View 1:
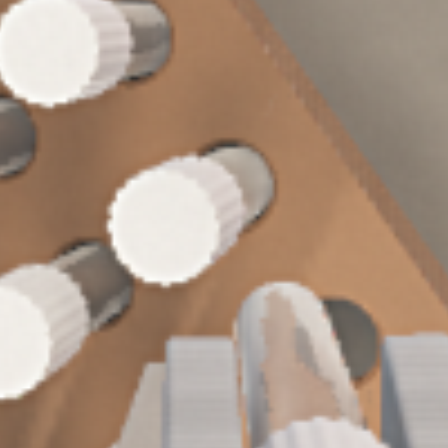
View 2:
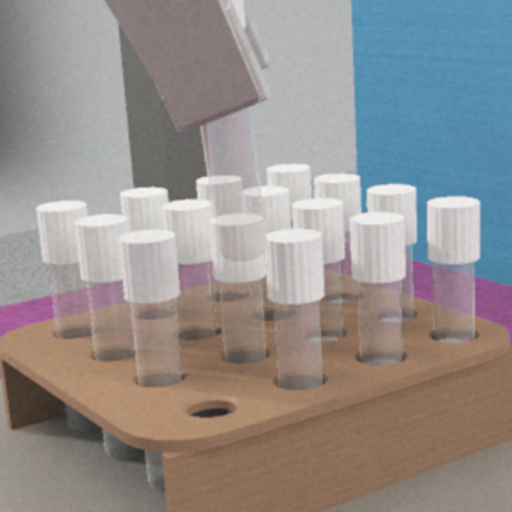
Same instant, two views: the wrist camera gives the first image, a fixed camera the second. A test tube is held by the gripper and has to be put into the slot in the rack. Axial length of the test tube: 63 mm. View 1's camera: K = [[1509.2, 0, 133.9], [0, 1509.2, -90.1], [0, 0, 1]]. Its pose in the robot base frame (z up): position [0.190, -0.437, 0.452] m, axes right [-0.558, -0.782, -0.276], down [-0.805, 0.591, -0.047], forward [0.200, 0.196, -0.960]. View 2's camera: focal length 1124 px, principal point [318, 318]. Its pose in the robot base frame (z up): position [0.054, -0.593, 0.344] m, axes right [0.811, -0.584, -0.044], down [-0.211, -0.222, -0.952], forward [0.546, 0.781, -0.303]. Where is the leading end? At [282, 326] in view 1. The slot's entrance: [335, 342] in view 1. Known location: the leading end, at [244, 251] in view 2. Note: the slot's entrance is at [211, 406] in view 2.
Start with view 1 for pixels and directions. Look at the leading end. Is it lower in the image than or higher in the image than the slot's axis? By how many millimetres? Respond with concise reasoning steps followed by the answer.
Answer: Leading end at [282, 326], slot at [335, 342]
Gap along the axis ≈ 35.7 mm
Pushed straight in, it lands at [330, 268]
Its miss has a component of 73.3 px toward the top of the picture
Scale that way ≈ 7.57 px/mm
Offset = 73.3 / 7.57 = 9.7 mm
So: 9.7 mm higher
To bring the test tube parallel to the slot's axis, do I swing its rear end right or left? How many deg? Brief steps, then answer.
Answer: Leading end at [282, 326]
30 mm back along its center line: [303, 418]
If it were straight, that would be at [222, 397]
The difference has a component of 79.0 px right
At about 10.78 px/mm, that's 79.0 / 10.78 = 7.3 mm
Its rear end leans asin(7.3 / 30) = 14° that way, so its leading end points left
So: 14 deg left
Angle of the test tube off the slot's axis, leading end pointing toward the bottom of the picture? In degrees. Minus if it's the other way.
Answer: -3
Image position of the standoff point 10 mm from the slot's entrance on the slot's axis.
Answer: [323, 360]
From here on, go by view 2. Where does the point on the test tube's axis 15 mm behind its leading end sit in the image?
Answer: [235, 188]
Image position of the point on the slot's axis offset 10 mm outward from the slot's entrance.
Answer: [208, 364]
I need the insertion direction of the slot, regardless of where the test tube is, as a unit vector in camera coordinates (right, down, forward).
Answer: [0.04, 0.95, 0.30]
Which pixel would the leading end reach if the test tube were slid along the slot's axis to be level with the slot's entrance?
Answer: [254, 403]
